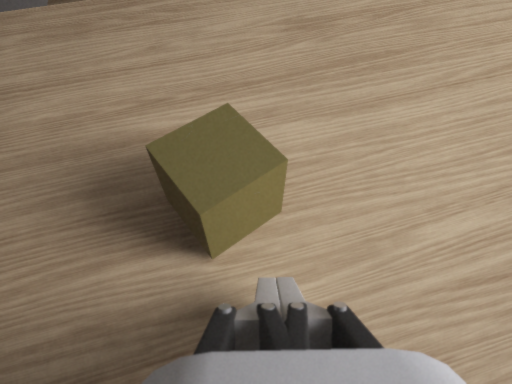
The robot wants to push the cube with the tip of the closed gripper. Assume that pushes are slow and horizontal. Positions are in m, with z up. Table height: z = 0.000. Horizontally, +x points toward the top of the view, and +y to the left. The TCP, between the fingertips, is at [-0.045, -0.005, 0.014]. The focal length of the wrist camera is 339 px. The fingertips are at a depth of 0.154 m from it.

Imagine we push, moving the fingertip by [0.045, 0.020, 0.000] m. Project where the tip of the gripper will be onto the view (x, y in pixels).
[234, 214]

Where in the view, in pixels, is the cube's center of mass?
[220, 181]

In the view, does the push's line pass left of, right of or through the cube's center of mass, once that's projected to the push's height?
Through it

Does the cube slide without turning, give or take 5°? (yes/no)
yes

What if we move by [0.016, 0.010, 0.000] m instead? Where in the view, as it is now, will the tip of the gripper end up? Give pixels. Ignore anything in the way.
[253, 266]

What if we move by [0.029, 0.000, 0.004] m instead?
[274, 239]
